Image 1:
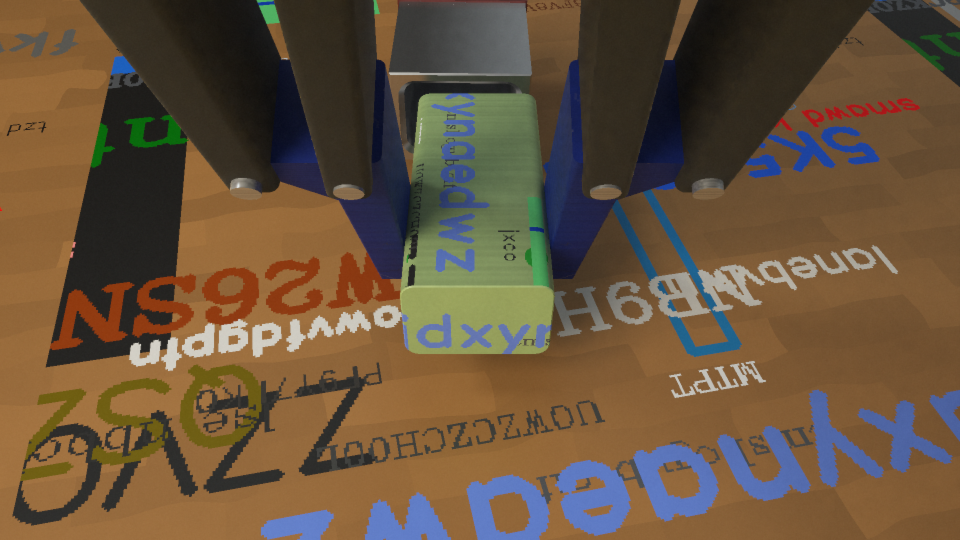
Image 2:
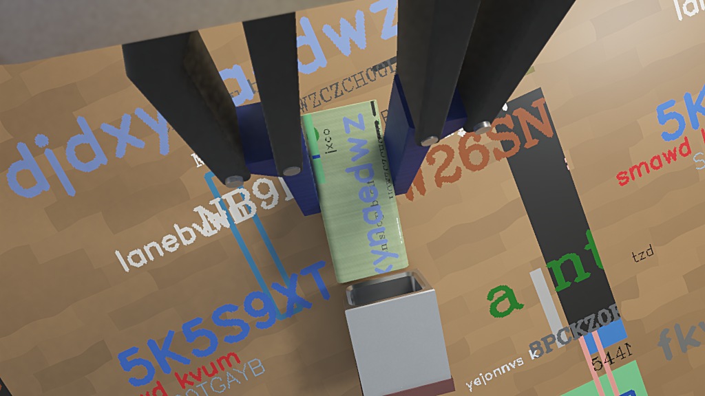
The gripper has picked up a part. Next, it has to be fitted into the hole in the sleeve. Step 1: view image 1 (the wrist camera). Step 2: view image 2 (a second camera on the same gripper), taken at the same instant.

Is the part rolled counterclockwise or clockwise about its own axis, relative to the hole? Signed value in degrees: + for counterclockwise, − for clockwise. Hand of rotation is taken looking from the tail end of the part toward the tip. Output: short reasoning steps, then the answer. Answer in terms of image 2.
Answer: Across its tip, its midline runs from x=335, y=276 to x=404, y=259
Matched to the hole, that would run from x=335, y=275 to x=404, y=259
So it's rolled about 1° counterclockwise
=> 1
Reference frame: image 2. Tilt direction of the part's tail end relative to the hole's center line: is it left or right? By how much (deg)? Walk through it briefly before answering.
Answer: Tip at x=370, y=267
50 mm back along its center line: x=343, y=141
If it were straight, that would be at x=343, y=141
The difference has a component of 0.0 px right
At about 2.71 px/mm, that's 0.0 / 2.71 = 0.0 mm
Its tail end leans asin(0.0 / 50) = 0° that way
=> 0°
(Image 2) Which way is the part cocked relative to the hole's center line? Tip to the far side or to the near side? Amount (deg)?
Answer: 0°
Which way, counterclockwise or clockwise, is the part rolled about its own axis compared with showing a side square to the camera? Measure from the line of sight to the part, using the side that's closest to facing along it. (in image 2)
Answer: counterclockwise
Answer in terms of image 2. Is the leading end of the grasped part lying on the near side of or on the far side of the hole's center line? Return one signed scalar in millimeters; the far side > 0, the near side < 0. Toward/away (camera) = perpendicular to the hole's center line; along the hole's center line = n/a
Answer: -6.0
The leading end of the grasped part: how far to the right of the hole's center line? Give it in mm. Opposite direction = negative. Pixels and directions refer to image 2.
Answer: -3.8
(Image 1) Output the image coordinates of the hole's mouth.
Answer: x=460, y=119
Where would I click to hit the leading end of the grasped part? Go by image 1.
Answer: x=477, y=127
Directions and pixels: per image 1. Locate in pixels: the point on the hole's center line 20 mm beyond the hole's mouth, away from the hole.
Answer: x=459, y=167
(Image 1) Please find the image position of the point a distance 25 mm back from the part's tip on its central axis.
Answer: x=477, y=193
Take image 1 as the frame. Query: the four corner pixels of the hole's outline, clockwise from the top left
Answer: x=403, y=85, x=517, y=86, x=514, y=151, x=407, y=150
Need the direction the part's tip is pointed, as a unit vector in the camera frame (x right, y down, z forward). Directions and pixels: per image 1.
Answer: [0.00, -0.70, 0.71]
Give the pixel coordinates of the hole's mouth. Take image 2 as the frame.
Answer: x=384, y=287
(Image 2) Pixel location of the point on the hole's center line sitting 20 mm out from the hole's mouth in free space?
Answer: x=374, y=240
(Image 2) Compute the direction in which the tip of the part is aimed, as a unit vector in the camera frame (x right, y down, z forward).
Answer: [0.20, 0.96, 0.17]
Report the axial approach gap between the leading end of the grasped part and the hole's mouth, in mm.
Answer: 11.5 mm
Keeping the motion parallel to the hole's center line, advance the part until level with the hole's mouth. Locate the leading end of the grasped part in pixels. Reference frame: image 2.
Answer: x=376, y=295
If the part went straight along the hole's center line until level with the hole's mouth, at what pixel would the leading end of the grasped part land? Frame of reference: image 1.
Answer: x=477, y=100
